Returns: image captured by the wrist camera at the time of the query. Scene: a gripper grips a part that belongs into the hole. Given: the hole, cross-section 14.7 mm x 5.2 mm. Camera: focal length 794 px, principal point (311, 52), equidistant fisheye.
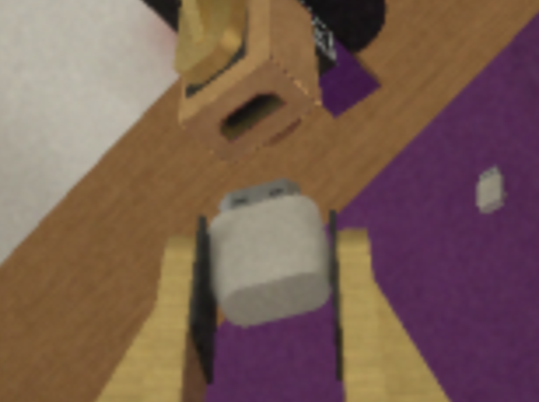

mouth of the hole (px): (248, 114)
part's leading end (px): (259, 195)
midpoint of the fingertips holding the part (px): (271, 246)
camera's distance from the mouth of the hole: 16.2 cm
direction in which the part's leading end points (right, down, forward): [-0.13, -0.31, 0.94]
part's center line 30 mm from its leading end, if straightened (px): (260, 334)
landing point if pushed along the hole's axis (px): (259, 96)
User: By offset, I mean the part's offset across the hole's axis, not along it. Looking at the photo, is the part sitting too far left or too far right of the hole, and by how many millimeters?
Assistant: Too far right, 2 mm
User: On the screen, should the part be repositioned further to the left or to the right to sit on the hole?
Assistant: It should be repositioned further to the left.
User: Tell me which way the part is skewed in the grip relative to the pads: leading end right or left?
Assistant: left
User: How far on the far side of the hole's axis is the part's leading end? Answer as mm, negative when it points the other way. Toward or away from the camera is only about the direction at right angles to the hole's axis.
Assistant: -5
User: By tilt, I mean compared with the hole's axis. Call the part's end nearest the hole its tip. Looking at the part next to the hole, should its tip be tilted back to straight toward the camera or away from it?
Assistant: Its tip should be tilted back toward the camera.
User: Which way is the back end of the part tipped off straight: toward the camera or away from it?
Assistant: The back end is tipped toward the camera.
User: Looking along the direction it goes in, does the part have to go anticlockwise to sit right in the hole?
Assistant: Yes
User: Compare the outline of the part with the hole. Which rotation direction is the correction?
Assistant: Counterclockwise
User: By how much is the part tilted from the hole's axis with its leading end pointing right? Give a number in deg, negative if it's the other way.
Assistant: -4
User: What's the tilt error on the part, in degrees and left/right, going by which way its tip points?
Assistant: 4° left
